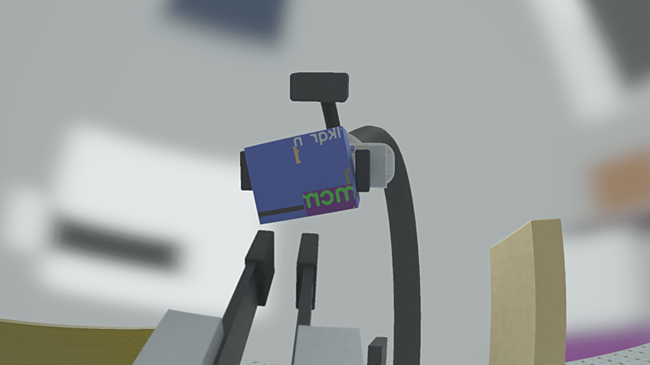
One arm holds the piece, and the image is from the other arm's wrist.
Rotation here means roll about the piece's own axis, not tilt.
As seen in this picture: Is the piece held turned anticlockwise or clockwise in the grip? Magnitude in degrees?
Anticlockwise, 11 degrees
